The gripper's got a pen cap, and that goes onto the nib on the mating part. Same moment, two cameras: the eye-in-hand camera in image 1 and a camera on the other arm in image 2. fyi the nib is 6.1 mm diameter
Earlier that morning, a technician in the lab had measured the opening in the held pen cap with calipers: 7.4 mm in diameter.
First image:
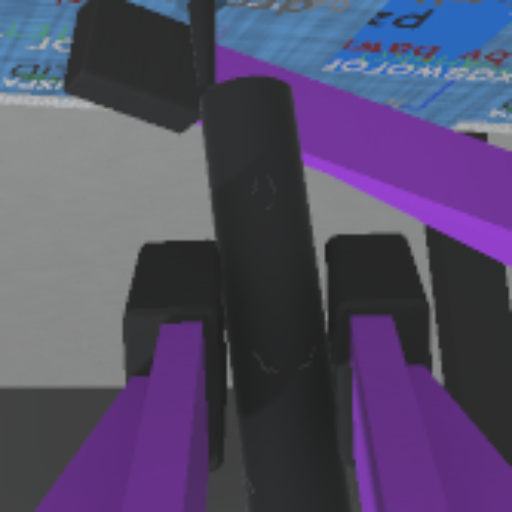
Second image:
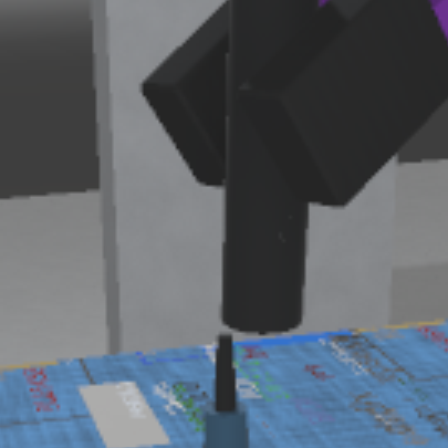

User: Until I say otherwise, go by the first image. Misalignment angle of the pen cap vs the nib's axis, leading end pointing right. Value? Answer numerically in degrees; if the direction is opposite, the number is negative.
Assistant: -3
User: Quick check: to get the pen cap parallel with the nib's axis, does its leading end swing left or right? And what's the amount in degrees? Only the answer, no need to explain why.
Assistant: Right, 3°
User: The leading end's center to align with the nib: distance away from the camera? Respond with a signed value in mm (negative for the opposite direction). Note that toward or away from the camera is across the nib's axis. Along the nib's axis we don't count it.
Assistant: 2.6
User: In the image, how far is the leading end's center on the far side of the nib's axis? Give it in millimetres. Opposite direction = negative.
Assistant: -2.6
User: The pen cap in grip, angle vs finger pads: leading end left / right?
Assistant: Left
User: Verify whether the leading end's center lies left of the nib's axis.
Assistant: No
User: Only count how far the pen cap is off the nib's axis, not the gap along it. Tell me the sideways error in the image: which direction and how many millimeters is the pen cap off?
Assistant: Right, 3.9 mm
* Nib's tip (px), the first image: (207, 86)
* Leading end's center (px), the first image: (245, 93)
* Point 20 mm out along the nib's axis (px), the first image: (219, 271)
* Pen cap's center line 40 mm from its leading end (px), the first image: (297, 489)
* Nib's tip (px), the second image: (224, 335)
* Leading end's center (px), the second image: (261, 321)
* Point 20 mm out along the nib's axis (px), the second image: (223, 170)
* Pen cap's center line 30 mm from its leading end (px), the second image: (272, 62)
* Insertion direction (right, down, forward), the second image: [0.06, 0.91, 0.41]
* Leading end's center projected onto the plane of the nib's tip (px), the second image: (261, 338)
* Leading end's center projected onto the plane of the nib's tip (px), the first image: (243, 73)
